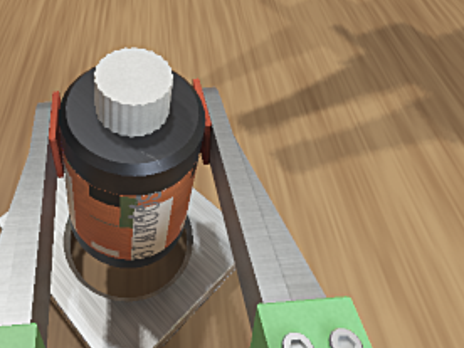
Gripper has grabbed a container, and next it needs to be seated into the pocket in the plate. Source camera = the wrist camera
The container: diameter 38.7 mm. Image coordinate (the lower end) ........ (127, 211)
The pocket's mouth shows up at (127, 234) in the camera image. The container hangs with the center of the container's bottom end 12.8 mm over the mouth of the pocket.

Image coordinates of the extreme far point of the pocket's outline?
(124, 184)
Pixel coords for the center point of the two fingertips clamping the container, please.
(127, 104)
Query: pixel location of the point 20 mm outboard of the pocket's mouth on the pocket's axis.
(125, 200)
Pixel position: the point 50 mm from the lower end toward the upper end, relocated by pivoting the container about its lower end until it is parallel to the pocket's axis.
(119, 106)
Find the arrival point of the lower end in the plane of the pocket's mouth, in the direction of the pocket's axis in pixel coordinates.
(128, 232)
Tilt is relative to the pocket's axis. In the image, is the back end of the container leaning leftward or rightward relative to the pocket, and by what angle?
Rightward, 3.5°
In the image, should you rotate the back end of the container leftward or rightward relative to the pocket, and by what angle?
Leftward, 3.5°
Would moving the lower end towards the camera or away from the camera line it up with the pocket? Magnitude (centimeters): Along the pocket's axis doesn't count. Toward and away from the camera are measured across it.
towards, 0.04 cm
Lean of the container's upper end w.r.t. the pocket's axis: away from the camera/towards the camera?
towards
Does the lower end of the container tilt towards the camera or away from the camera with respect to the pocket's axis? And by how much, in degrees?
away, 5.0 degrees
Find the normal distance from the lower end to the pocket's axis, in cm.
0.05 cm
